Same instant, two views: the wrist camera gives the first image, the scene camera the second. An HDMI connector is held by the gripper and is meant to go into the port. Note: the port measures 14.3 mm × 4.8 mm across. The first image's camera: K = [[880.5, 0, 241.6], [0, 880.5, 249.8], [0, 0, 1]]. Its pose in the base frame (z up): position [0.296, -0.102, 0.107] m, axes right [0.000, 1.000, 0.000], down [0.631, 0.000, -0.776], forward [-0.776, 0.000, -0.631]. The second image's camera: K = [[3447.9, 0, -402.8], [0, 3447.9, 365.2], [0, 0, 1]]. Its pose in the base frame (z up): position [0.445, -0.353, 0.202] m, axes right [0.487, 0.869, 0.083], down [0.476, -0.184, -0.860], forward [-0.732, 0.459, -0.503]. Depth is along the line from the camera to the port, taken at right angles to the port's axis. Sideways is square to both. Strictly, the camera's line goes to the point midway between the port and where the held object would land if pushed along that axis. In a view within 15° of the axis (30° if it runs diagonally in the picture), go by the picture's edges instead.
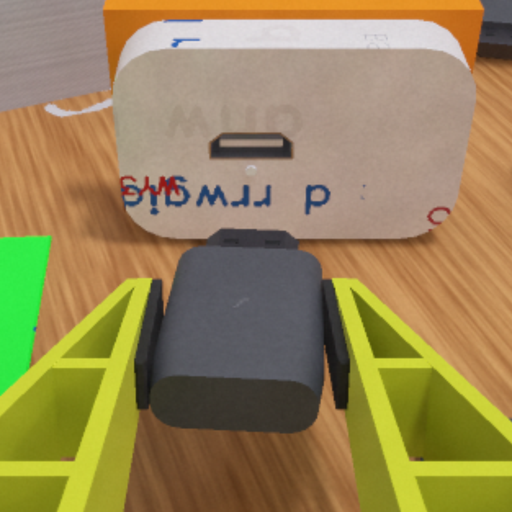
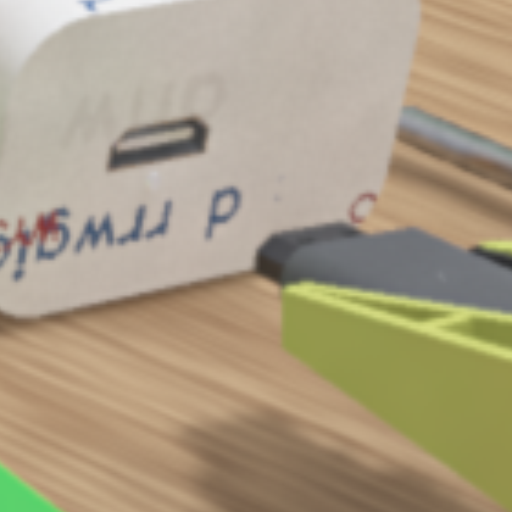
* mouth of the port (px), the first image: (251, 145)
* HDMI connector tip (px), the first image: (253, 241)
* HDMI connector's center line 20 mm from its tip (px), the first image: (244, 312)
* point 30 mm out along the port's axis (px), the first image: (252, 252)
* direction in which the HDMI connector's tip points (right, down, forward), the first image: [0.07, -0.48, 0.87]
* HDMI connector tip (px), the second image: (304, 245)
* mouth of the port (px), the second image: (159, 142)
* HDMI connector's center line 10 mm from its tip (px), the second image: (359, 271)
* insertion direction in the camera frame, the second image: [-0.49, -0.48, 0.73]
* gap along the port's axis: 27.1 mm
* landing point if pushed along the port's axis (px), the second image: (160, 142)
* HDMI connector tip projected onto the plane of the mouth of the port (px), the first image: (251, 146)

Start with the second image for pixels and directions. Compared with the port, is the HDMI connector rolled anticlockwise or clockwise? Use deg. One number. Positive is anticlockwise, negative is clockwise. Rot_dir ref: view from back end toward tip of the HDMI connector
0

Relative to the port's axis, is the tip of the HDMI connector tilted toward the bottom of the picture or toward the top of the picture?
down

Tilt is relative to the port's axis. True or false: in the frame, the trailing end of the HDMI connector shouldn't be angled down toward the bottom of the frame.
False

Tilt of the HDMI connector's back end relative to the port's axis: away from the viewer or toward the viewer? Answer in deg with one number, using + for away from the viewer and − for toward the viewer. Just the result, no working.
-9

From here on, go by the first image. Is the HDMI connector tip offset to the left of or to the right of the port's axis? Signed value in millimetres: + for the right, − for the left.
0.1
